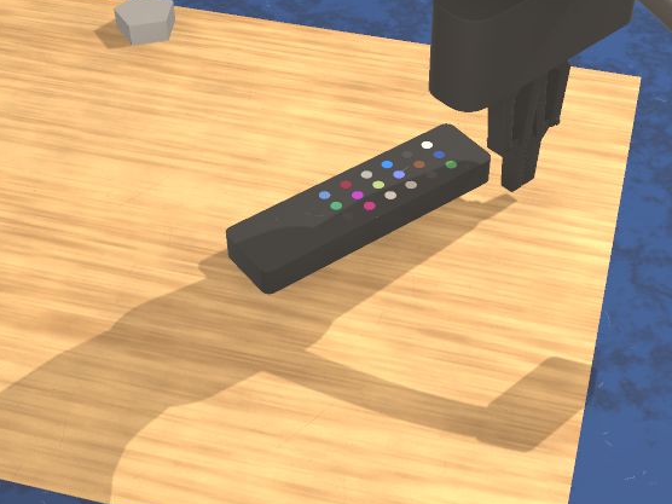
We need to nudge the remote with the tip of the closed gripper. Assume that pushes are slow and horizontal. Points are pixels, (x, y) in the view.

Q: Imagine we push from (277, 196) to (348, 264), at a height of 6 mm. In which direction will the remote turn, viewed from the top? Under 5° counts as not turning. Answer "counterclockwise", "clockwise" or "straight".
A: counterclockwise
